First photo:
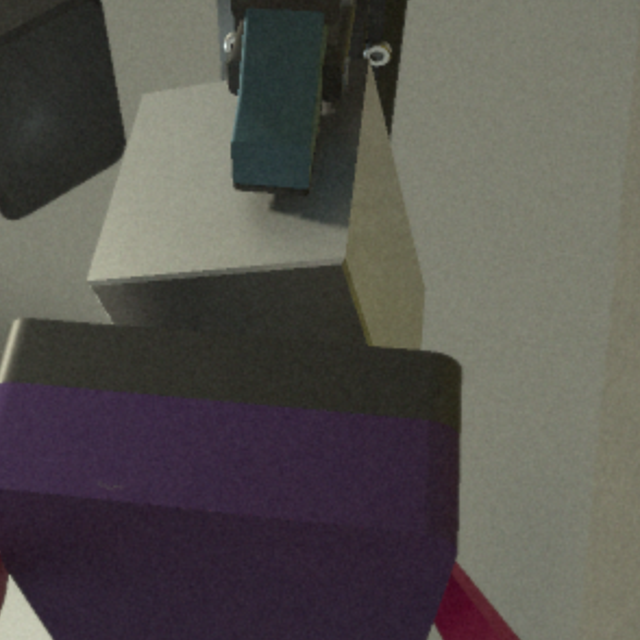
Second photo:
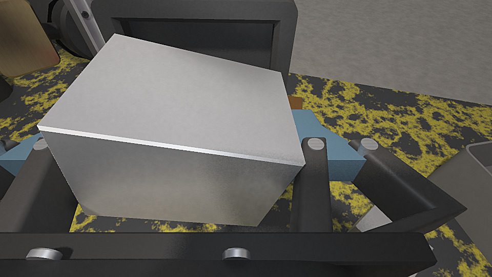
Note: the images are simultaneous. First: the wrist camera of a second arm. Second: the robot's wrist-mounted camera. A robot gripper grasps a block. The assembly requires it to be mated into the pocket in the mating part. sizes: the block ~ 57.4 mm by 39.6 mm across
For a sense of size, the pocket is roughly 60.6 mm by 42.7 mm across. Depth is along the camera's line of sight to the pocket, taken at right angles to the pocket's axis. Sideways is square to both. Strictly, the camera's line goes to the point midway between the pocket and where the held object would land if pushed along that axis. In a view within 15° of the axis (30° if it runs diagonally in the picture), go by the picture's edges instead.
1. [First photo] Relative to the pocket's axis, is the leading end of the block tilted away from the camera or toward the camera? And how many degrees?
toward, 3°
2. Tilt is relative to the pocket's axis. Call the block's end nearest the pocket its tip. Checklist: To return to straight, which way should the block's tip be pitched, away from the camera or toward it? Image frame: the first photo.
The tip should be pitched 3° away from the camera.
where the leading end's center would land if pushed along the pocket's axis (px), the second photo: [203, 78]
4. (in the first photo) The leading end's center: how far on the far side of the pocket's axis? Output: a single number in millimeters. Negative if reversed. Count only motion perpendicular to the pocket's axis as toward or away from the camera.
0
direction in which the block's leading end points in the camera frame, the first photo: [-0.17, 0.81, -0.56]
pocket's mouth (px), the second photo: [203, 74]
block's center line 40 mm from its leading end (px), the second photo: [183, 182]
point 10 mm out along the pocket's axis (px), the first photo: [247, 414]
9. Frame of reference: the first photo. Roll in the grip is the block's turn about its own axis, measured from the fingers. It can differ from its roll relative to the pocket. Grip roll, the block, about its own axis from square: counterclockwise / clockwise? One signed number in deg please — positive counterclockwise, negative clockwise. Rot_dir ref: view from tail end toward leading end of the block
-15
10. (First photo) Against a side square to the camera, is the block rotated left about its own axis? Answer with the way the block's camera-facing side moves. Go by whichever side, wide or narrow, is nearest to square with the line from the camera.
yes
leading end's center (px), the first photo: [263, 387]
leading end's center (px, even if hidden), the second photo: [197, 98]
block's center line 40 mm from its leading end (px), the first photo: [292, 210]
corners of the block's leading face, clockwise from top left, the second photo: [117, 34], [278, 72], [250, 139], [128, 120]
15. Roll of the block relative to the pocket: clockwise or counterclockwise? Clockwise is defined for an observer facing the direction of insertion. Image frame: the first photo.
clockwise
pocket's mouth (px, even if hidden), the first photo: [239, 470]
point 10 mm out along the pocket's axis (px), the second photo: [199, 86]
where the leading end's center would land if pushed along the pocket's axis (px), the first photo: [252, 471]
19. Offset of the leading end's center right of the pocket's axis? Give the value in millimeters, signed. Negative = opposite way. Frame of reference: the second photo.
+1
